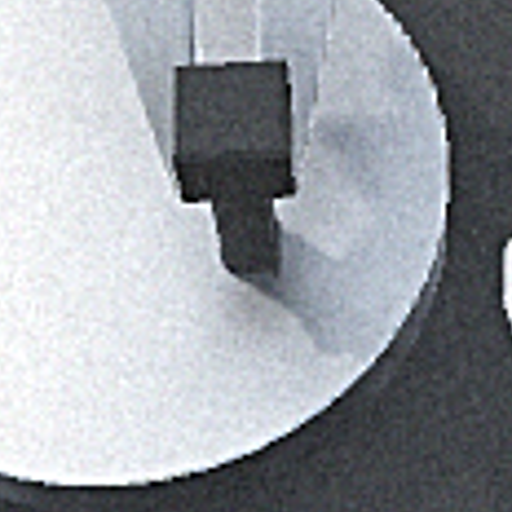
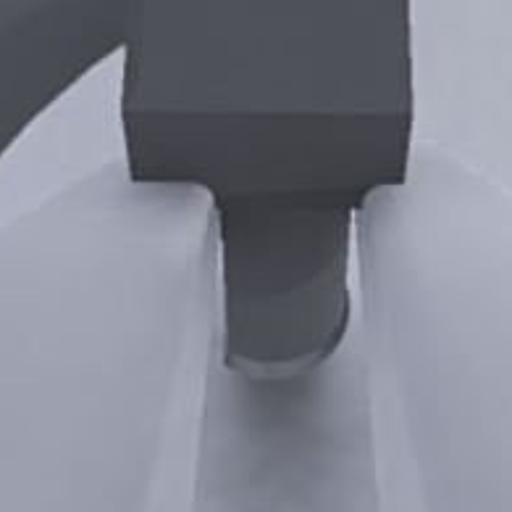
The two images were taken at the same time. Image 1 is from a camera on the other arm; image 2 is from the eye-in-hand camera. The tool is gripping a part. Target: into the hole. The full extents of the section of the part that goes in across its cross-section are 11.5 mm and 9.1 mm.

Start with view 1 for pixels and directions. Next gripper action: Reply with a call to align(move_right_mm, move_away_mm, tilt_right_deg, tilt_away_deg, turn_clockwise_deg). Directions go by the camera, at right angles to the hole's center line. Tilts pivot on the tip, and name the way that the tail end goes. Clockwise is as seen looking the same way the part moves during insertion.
align(0.0, 0.0, 0, 0, 0)
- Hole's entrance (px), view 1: (257, 247)
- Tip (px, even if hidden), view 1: (256, 243)
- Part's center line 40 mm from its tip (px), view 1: (231, 115)
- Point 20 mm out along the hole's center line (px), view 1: (246, 189)
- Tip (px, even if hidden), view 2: (271, 295)
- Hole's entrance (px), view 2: (272, 304)
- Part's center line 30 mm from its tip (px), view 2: (270, 94)
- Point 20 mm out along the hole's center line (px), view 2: (271, 183)
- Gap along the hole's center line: 1.8 mm
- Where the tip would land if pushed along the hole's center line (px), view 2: (272, 304)
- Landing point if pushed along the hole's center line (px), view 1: (257, 247)
